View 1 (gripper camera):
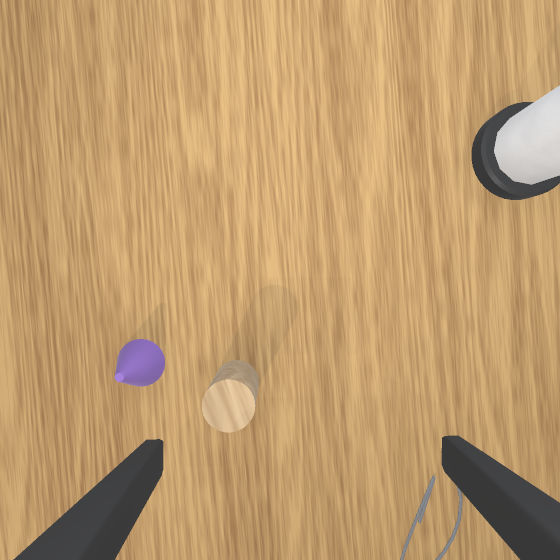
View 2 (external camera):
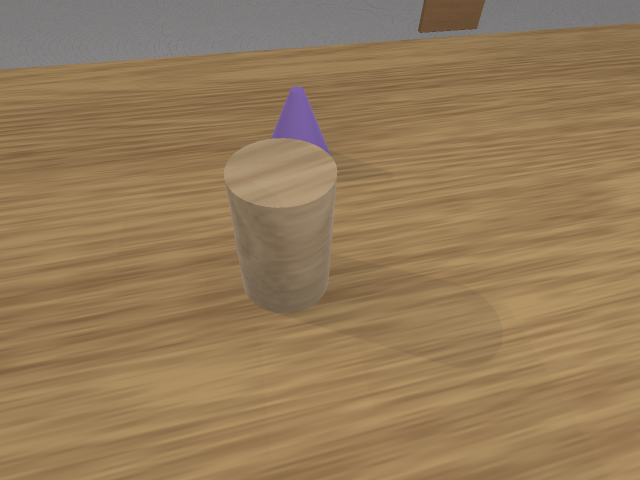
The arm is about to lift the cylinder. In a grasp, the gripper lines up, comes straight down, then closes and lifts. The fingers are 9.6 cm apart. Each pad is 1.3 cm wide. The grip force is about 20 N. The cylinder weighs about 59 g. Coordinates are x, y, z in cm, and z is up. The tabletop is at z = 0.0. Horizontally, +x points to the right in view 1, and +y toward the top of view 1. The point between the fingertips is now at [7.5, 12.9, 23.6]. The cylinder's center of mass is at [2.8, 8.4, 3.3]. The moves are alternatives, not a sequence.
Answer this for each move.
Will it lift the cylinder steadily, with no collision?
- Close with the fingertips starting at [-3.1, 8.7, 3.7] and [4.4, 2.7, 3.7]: No
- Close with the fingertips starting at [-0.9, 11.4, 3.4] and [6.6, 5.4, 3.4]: Yes
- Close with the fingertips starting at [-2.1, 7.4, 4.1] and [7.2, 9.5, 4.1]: Yes
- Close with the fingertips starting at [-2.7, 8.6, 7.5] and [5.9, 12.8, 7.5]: No
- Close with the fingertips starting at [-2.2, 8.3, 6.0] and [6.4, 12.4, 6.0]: No
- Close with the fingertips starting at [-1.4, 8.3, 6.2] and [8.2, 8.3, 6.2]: Yes
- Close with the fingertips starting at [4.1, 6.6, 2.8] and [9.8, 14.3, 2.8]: No
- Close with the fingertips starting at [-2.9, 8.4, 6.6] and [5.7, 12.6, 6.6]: No
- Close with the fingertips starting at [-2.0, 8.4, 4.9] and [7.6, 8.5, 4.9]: Yes
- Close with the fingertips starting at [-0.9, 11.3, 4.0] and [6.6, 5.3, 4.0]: Yes
